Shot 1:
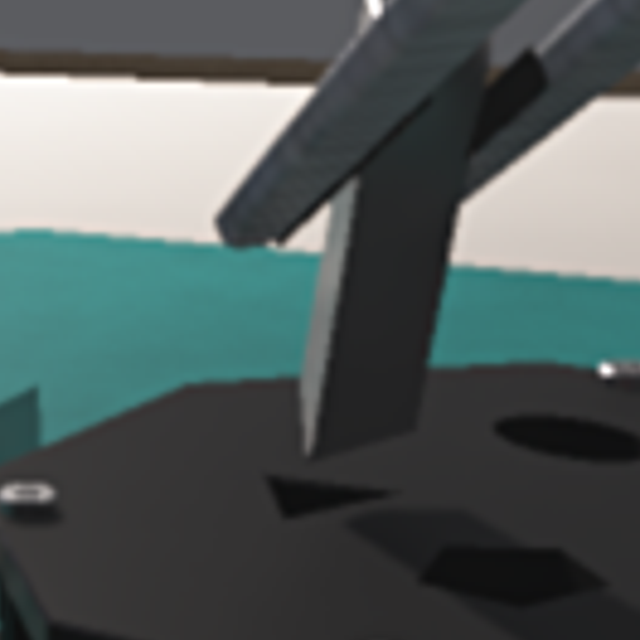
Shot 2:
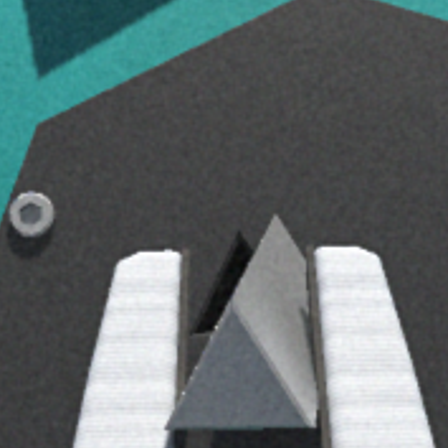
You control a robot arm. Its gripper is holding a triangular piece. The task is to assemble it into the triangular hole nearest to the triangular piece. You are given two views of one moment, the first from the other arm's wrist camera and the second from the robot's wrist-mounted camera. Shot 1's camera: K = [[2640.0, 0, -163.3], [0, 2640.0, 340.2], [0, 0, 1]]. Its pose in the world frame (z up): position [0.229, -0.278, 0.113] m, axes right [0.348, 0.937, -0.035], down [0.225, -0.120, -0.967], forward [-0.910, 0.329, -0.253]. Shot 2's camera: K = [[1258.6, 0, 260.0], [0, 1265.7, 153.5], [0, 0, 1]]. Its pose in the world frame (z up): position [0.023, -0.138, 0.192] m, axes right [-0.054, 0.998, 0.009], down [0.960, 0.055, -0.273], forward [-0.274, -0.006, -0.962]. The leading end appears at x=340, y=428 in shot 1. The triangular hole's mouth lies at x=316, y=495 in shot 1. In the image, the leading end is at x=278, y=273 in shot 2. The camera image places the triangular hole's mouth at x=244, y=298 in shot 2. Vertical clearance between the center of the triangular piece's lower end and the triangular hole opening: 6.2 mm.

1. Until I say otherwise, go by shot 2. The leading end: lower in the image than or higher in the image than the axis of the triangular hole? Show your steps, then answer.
Leading end at x=278, y=273, triangular hole at x=244, y=298
Gap along the axis ≈ 6.2 mm
Pushed straight in, it lands at x=277, y=282
Its miss has a component of 15.9 px up in the image
Scale that way ≈ 7.43 px/mm
Offset = 15.9 / 7.43 = 2.1 mm
Answer: Higher
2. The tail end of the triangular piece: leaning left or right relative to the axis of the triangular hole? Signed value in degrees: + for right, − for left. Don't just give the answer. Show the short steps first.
Leading end at x=278, y=273
50 mm back along its center line: x=237, y=383
If it were straight, that would be at x=291, y=173
The difference has a component of 53.5 px left
At about 11.01 px/mm, that's 53.5 / 11.01 = 4.9 mm
Its tail end leans asin(4.9 / 50) = 6° that way, so its leading end points right
Answer: -6
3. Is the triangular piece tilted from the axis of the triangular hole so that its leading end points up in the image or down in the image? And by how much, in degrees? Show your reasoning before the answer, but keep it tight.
Leading end at x=278, y=273
50 mm back along its center line: x=237, y=383
If it were straight, that would be at x=291, y=173
The difference has a component of 202.7 px down in the image
At about 10.94 px/mm, that's 202.7 / 10.94 = 18.5 mm
Its tail end leans asin(18.5 / 50) = 22° that way, so its leading end points up in the image
Answer: 22° up
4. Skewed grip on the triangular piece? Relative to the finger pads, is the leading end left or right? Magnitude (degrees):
6° right
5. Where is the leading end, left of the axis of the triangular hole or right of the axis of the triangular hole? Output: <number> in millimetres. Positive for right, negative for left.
+4.4
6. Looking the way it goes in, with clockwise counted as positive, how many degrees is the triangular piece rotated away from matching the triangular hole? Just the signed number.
+4
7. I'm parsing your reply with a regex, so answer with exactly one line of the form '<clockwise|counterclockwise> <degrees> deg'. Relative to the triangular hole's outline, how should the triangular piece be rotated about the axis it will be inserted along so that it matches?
counterclockwise 4 deg
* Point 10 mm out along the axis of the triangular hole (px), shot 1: x=317, y=405
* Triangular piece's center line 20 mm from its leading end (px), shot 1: x=368, y=276
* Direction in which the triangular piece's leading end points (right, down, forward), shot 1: [-0.03, 0.80, 0.60]
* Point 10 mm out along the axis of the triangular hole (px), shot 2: x=244, y=284
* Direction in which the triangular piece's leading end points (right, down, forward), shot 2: [0.09, -0.10, 0.99]
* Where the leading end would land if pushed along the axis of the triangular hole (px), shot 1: x=339, y=483
